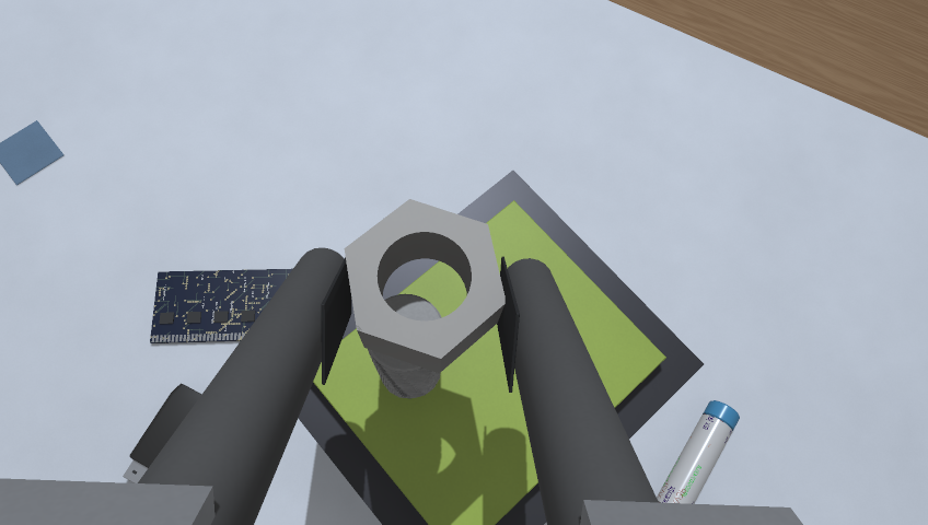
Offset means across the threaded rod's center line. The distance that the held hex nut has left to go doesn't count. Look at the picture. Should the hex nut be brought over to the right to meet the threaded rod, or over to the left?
left
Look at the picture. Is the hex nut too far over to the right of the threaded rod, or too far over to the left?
right
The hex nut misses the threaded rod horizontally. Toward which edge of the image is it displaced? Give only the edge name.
right
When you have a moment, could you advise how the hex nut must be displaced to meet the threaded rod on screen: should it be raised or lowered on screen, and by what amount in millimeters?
Lowered, 7.5 mm
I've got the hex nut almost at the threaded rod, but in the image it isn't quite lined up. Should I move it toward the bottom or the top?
bottom
